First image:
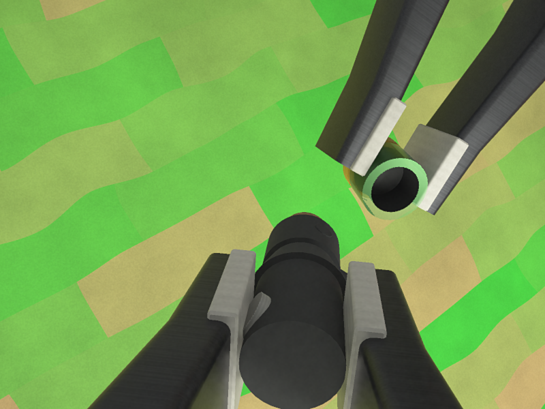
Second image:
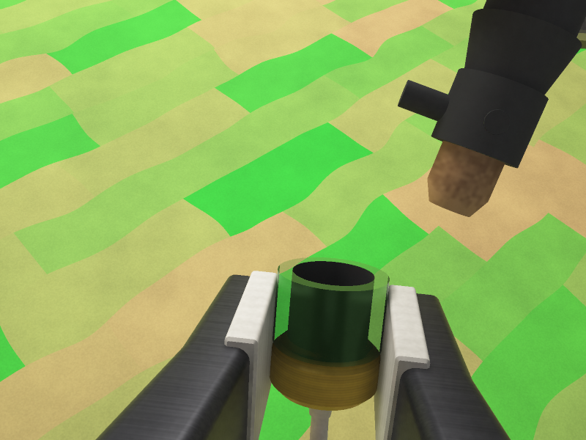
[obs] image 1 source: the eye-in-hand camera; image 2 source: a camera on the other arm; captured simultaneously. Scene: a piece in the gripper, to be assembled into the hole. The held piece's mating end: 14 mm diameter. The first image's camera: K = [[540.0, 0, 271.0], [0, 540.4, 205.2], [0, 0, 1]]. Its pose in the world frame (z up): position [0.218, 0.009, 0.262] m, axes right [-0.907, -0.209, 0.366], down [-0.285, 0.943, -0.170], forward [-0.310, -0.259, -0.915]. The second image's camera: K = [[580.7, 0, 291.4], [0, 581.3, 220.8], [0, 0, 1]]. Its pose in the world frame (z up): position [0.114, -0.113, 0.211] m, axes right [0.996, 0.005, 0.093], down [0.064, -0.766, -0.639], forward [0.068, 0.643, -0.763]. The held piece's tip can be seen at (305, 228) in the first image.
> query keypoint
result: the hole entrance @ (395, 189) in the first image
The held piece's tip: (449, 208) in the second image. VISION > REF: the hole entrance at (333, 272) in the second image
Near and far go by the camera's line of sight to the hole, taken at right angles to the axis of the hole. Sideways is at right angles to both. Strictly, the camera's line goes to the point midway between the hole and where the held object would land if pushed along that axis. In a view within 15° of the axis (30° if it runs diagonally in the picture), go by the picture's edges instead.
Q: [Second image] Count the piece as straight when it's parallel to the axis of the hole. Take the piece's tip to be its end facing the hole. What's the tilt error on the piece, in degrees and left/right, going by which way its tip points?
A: 15° left
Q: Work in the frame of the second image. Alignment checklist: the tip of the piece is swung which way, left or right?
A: left
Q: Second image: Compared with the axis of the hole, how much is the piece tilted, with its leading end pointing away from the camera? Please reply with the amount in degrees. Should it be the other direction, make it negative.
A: -4
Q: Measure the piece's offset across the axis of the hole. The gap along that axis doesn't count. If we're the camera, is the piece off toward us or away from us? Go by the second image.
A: away from us
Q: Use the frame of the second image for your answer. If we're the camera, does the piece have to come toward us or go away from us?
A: toward us
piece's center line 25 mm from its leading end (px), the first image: (301, 267)
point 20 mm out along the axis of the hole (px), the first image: (420, 219)
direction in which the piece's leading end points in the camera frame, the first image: [0.09, -0.35, 0.93]
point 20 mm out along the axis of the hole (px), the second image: (343, 169)
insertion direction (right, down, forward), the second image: [-0.08, 0.98, 0.20]
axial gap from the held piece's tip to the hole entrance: 11.1 mm
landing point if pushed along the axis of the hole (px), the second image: (442, 257)
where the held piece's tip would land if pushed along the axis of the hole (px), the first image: (297, 211)
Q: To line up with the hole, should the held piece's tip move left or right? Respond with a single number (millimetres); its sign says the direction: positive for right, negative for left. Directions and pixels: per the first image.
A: +29.4
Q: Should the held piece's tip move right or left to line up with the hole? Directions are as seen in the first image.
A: right
